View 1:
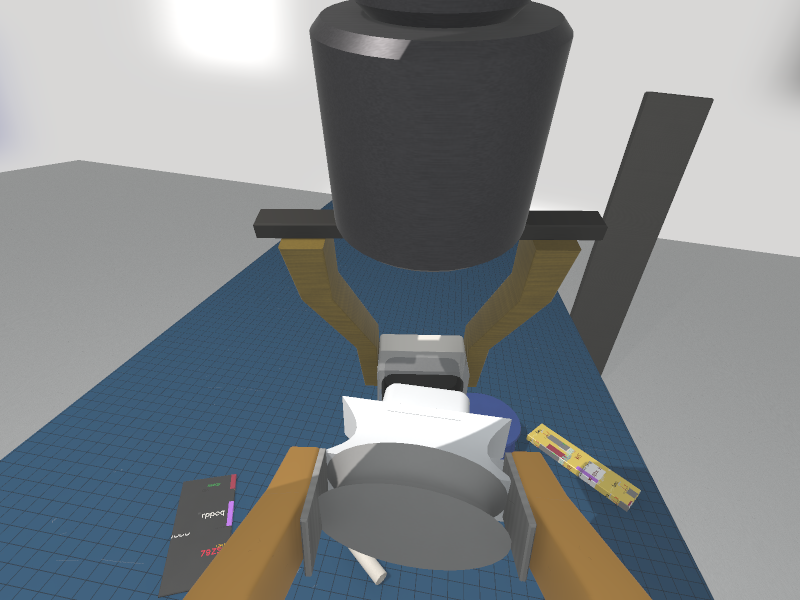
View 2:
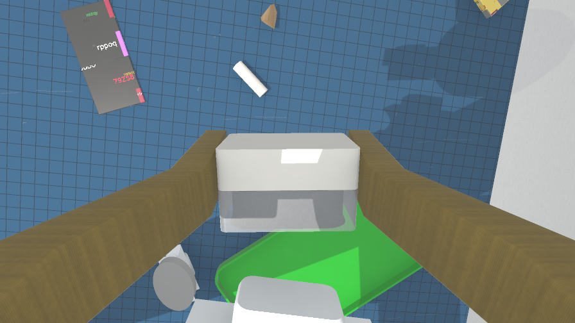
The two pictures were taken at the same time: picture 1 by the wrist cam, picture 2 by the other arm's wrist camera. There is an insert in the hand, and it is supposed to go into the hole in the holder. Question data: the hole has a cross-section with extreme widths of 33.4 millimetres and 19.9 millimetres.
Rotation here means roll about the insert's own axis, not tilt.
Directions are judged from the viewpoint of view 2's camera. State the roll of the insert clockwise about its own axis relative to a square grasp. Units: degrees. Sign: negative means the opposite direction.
0
